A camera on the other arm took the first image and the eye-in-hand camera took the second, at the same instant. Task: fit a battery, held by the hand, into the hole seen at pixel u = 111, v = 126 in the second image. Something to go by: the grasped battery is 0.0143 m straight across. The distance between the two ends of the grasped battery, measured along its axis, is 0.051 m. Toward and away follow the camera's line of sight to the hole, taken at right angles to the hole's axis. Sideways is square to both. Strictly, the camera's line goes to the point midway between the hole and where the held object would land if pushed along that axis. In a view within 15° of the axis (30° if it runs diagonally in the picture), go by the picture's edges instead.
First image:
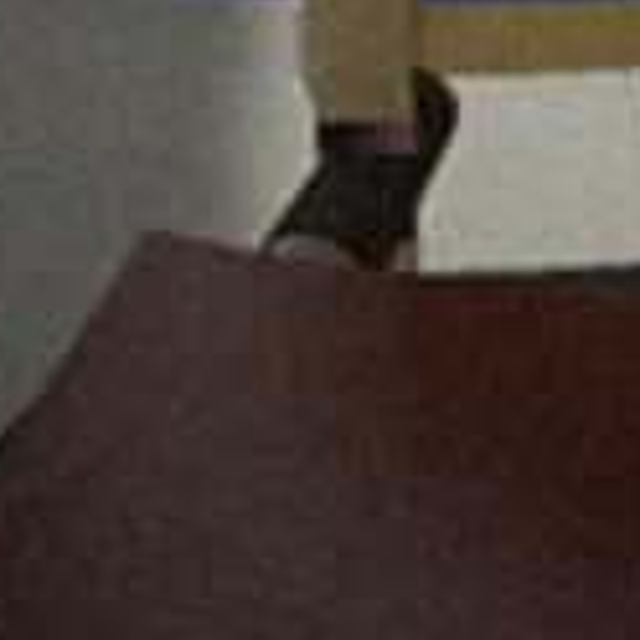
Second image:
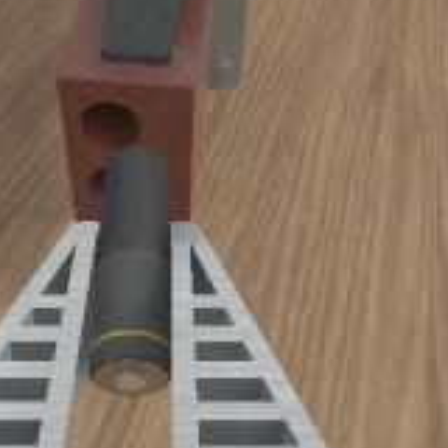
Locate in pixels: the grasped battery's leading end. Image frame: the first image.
(313, 279)

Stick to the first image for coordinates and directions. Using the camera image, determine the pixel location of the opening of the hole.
(303, 339)

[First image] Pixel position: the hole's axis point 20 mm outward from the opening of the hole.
(351, 224)

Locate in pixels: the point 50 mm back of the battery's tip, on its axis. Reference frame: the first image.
(414, 105)

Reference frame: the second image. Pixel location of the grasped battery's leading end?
(137, 170)

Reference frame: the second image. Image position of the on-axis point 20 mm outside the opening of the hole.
(96, 186)

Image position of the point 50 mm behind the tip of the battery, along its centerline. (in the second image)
(130, 378)

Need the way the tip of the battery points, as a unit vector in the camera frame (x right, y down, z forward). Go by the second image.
[0.00, -0.77, 0.64]

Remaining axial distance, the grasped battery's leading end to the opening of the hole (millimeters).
19.4 mm

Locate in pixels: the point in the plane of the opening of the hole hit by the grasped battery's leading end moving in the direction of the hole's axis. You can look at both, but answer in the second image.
(150, 112)

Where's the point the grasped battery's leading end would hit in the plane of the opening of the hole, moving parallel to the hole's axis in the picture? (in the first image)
(265, 390)

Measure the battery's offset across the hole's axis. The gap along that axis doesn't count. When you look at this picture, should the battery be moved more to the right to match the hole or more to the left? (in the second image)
left

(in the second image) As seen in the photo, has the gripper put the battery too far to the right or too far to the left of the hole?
It has put it too far to the right.

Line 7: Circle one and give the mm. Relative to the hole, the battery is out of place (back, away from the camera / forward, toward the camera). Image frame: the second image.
Forward, toward the camera, 7.2 mm

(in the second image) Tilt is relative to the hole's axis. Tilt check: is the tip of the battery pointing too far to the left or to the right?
left

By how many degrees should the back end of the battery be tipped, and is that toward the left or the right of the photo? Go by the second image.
7°, toward the left.
